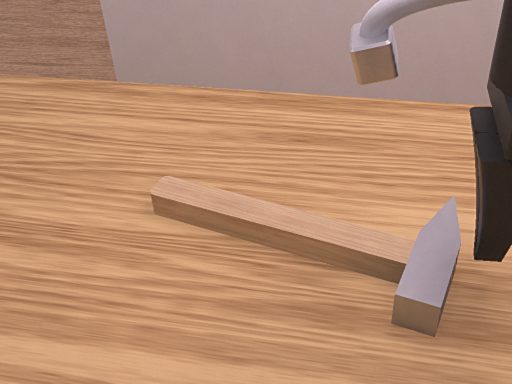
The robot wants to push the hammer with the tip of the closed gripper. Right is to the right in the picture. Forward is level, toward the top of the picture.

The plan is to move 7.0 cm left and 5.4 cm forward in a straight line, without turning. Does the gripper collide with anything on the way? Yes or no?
Yes
